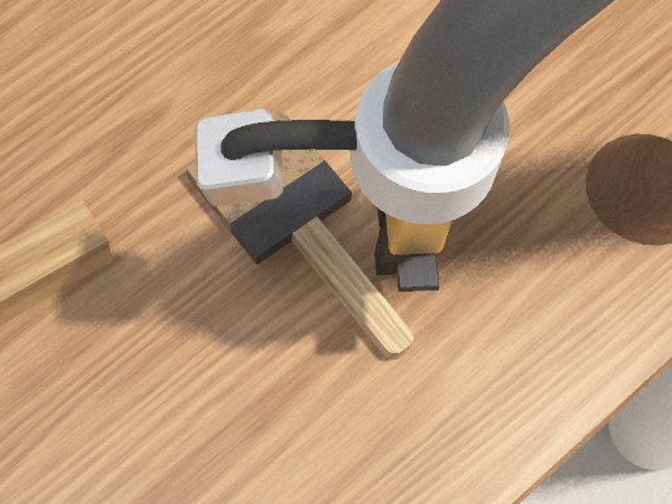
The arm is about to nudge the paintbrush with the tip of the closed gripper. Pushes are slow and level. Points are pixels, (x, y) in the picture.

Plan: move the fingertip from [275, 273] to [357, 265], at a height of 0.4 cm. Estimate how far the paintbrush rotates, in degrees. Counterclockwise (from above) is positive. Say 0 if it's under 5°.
22
